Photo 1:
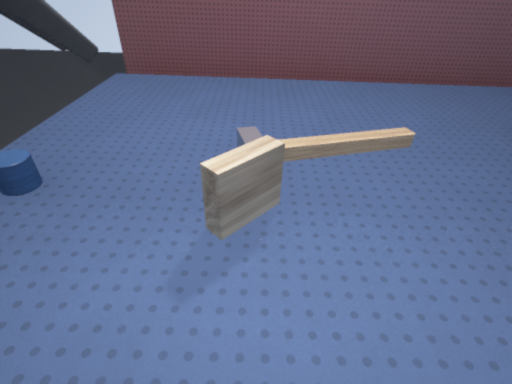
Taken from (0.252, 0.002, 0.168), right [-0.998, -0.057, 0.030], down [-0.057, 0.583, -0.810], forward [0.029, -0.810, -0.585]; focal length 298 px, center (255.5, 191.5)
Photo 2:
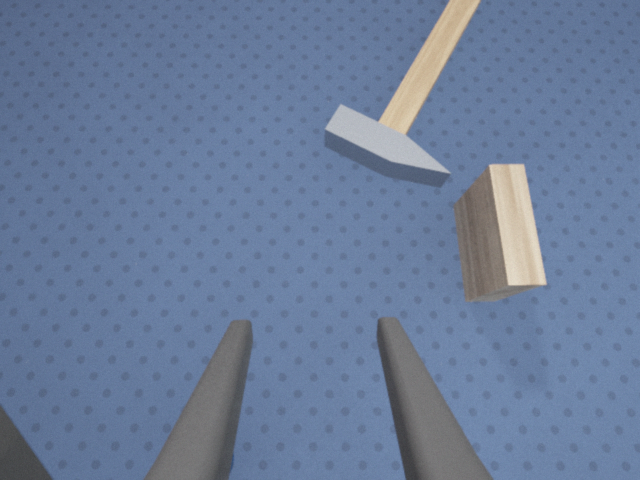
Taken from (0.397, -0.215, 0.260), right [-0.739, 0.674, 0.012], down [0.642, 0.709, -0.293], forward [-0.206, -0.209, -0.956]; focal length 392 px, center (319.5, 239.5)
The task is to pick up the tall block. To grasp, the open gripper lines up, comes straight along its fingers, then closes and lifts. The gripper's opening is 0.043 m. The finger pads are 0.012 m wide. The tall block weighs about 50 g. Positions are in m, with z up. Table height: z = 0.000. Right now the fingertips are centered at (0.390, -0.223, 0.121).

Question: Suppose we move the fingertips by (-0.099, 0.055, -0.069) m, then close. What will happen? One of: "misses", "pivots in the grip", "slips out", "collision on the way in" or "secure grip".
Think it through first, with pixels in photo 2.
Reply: Open fingertips: (481, 290) and (561, 289)
Their height above the table: 0.053 m
Way in: clear.
The fingers overlap it by 0.004 m from their tips.
Width at the pads: 0.019 m
Once gripped, the pads press on it head-on.
Weight: about 50 g
Center of mass: (492, 238)
The pads can hold that.
Answer: secure grip

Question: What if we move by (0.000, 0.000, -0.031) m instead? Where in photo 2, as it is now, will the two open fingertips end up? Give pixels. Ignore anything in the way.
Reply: (263, 335) and (365, 334)

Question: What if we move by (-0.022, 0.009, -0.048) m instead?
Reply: (317, 320) and (408, 318)

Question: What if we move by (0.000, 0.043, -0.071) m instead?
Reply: (330, 406) and (416, 405)
